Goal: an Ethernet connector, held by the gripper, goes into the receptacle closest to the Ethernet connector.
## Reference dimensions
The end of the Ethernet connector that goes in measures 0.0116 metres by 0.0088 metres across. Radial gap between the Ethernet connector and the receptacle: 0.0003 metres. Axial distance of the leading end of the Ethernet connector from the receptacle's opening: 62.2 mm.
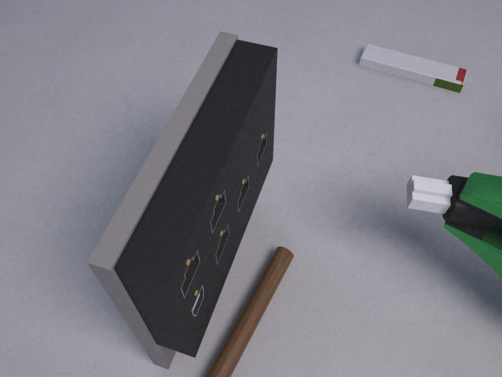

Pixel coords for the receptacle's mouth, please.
(261, 149)

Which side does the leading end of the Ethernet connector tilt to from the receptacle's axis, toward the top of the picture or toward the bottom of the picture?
Down

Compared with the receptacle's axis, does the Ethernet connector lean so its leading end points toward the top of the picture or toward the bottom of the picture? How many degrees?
5 deg down

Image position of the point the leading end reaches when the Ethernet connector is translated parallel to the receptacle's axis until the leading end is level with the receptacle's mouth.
(261, 153)

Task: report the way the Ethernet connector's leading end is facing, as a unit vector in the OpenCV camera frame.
[-0.99, -0.16, 0.07]

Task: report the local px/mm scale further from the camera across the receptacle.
0.4

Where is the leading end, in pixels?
(409, 191)

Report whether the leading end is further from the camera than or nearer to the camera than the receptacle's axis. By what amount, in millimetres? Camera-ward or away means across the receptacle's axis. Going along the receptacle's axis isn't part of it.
Hard to tell from this view: somewhere between 7 mm nearer and 3 mm further. I'd look again from closer, or from another side.

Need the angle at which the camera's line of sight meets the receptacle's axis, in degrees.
79

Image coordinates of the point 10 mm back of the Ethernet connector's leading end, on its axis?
(434, 195)

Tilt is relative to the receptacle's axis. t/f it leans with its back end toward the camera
false
